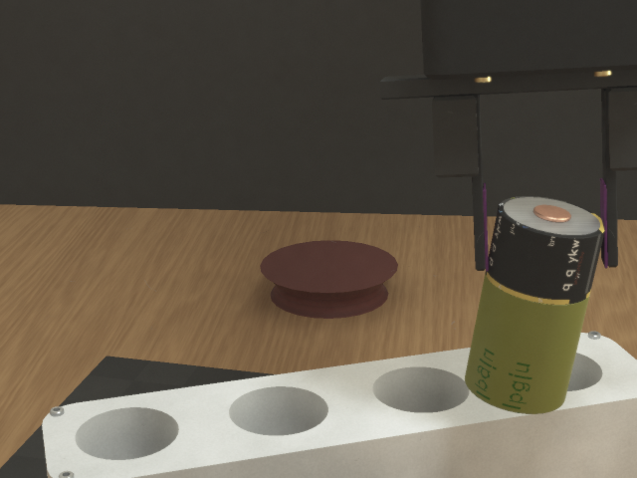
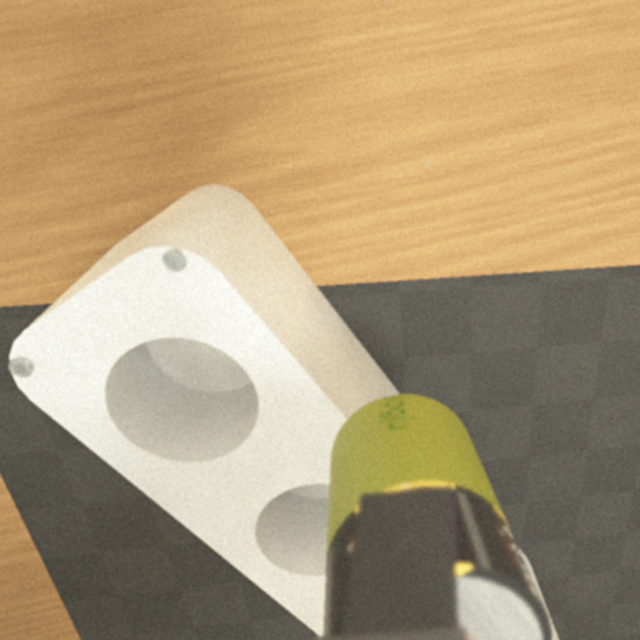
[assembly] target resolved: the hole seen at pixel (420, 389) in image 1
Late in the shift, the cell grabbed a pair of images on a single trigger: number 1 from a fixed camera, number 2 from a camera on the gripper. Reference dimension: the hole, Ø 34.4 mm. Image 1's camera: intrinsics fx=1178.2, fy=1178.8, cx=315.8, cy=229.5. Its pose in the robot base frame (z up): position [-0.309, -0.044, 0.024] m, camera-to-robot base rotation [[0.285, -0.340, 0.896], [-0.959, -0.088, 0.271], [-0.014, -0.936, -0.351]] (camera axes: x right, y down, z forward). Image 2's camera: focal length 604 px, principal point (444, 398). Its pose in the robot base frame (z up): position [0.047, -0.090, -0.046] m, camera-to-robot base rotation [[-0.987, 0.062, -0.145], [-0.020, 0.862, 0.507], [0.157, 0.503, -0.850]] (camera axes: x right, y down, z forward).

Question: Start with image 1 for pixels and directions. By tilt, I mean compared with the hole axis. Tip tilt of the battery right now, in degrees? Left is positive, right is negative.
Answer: +8°

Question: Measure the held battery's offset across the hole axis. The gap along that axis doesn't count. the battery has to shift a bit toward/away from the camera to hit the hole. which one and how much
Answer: away, 27.7 mm

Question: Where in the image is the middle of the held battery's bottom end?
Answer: (514, 387)

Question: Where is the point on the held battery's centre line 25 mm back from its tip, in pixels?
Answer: (529, 319)

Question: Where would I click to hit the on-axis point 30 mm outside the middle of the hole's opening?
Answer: (422, 312)

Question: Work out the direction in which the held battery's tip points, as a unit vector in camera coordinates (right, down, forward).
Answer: [-0.12, 0.92, 0.38]

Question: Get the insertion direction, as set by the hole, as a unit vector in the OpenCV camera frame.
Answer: [0.01, 0.94, 0.35]

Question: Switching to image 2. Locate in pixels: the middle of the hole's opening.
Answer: (318, 532)

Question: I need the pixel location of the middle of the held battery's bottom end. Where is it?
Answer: (402, 459)

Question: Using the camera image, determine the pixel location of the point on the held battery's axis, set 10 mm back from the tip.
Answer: (406, 480)

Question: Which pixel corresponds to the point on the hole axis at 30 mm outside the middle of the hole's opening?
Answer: (315, 618)

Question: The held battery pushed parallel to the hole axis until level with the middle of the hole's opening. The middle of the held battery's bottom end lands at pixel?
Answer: (395, 420)

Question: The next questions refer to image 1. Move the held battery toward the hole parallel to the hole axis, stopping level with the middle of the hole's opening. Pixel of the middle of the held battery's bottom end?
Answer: (512, 433)
